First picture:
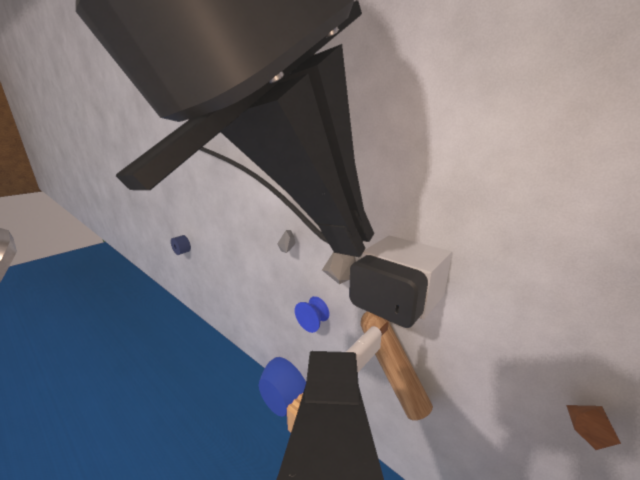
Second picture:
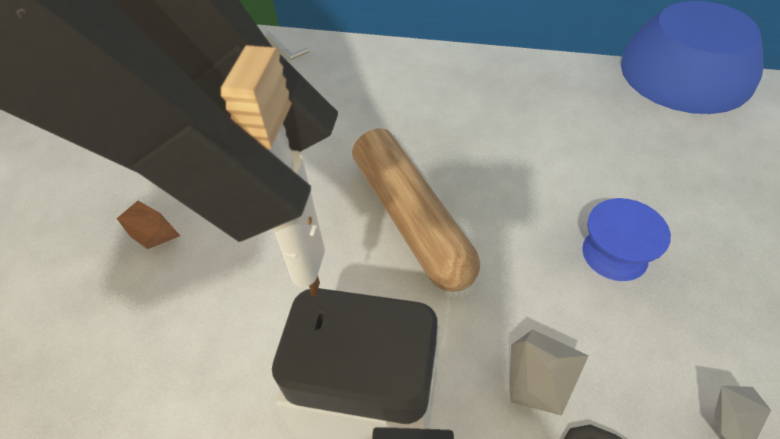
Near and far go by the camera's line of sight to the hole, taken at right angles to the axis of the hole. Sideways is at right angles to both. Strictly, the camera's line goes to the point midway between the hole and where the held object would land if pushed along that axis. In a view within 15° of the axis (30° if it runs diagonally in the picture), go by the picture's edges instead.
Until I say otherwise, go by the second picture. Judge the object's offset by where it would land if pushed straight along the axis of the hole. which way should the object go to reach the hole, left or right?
left
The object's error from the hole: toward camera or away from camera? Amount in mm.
Away from camera, 3.6 mm.
